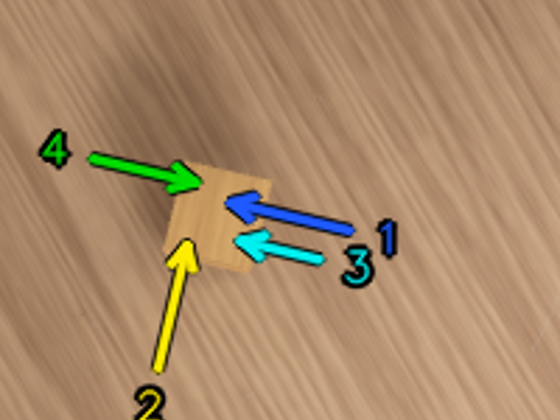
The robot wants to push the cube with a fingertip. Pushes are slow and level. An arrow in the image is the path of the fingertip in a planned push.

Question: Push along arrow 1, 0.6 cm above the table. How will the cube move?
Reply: It slides, and turns counterclockwise by about 35° (seen from above).
